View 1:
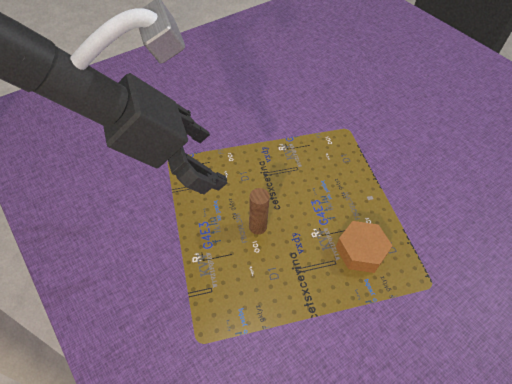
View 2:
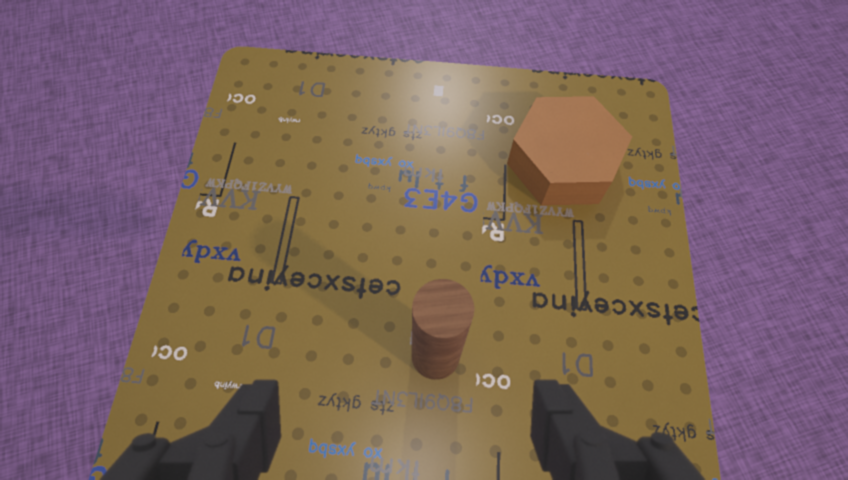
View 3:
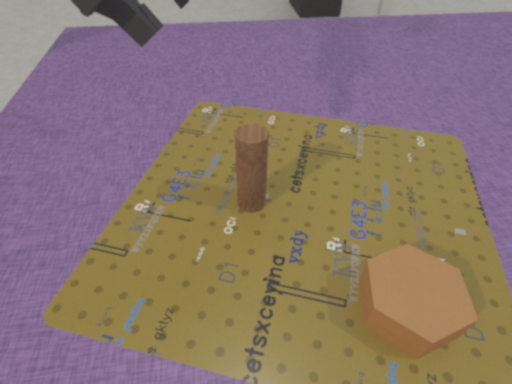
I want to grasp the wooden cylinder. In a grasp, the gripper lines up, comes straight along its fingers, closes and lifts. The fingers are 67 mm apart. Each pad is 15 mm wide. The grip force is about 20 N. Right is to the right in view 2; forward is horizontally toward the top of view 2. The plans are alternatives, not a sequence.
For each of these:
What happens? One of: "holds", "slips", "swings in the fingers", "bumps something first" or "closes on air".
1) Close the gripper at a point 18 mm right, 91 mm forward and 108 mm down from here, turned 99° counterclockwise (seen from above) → bumps something first
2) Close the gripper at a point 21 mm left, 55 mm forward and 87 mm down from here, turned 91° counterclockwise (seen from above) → closes on air
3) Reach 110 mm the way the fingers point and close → holds
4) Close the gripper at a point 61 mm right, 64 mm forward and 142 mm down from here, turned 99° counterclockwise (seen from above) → closes on air
